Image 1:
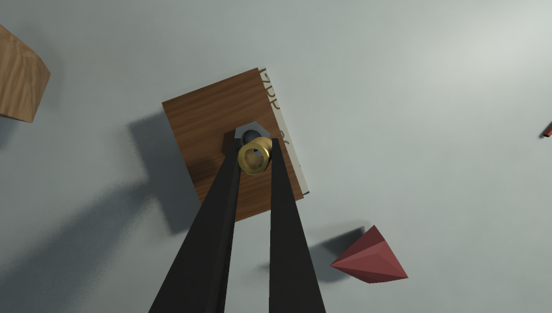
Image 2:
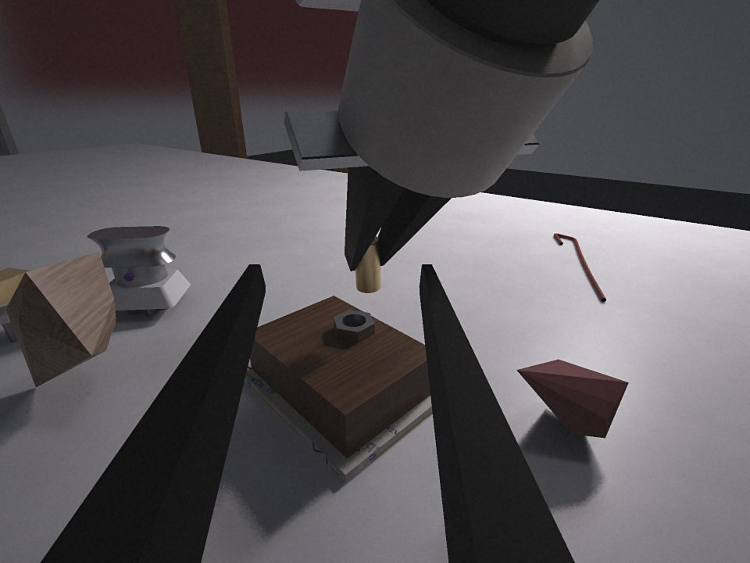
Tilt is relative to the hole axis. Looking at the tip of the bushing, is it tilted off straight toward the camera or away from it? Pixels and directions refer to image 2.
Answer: Away

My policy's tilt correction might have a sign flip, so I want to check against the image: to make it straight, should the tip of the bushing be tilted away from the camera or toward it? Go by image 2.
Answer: The tip should be tilted toward the camera.

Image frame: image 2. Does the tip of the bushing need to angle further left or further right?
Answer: Further left

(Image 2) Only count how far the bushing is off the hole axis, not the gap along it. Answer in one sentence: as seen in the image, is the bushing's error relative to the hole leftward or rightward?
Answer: Its error is rightward.

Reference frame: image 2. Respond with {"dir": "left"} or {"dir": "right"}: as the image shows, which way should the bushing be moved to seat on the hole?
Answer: {"dir": "left"}

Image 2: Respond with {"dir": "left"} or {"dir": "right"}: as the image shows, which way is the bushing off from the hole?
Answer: {"dir": "right"}
